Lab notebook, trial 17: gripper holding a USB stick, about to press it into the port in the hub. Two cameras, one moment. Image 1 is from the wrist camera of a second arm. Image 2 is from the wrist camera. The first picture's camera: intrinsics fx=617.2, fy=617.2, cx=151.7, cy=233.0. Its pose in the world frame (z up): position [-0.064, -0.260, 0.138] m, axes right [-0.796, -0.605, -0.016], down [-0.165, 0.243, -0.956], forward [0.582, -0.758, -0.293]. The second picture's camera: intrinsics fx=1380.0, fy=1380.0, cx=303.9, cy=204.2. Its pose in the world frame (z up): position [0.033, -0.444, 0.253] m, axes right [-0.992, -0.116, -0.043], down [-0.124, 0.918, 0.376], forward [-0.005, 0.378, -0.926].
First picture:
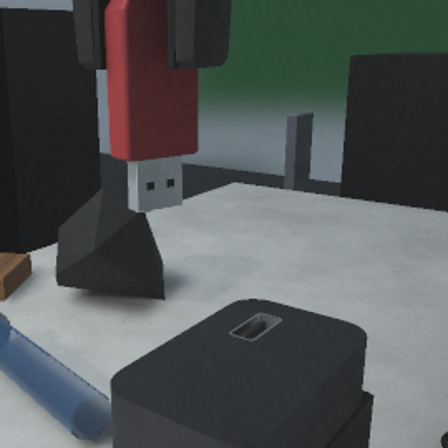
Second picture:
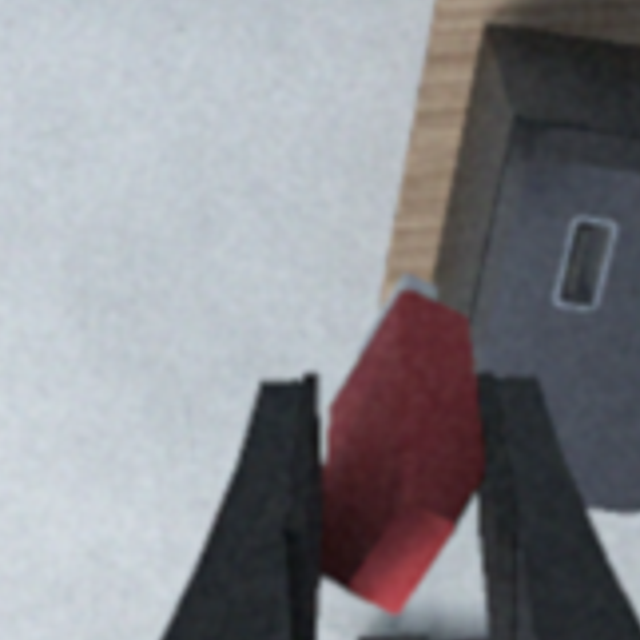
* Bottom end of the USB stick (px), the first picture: [155, 207]
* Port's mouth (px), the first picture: [256, 326]
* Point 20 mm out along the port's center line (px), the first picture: [259, 238]
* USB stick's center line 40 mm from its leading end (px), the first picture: [151, 23]
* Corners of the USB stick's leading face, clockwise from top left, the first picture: [128, 209], [172, 201], [183, 205], [138, 213]
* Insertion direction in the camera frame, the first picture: [0.02, 0.96, 0.29]
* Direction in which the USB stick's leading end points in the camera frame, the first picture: [0.02, 0.96, 0.28]
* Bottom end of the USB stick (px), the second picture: [397, 317]
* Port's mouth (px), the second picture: [585, 264]
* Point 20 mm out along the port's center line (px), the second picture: [608, 331]
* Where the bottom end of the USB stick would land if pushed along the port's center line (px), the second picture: [393, 242]
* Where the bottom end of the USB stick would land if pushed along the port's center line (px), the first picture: [157, 299]
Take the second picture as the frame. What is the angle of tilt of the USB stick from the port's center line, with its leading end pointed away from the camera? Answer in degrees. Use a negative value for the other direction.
0
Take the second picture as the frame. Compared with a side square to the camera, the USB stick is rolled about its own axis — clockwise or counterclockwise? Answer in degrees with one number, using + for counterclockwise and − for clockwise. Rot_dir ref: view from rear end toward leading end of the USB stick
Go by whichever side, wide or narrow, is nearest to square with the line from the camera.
-30
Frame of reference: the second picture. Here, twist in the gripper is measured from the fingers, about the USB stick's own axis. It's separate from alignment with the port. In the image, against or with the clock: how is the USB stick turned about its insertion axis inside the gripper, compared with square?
with the clock
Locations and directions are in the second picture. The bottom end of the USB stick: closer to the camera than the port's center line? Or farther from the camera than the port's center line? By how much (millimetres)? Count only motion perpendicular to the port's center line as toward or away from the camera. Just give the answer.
Closer, 8.6 mm
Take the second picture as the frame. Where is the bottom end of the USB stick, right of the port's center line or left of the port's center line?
Left
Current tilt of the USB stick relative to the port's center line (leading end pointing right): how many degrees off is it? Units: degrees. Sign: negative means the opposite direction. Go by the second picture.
1
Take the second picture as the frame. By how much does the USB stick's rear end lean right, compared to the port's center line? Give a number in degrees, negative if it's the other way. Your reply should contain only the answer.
-1
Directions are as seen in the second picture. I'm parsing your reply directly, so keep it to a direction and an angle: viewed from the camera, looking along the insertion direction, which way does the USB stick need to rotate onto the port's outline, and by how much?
counterclockwise 19°
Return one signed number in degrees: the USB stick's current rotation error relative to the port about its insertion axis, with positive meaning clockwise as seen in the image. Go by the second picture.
19
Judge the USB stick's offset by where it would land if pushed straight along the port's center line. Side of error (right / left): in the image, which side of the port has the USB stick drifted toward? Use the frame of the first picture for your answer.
Left
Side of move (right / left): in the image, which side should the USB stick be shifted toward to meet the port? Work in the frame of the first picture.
Right
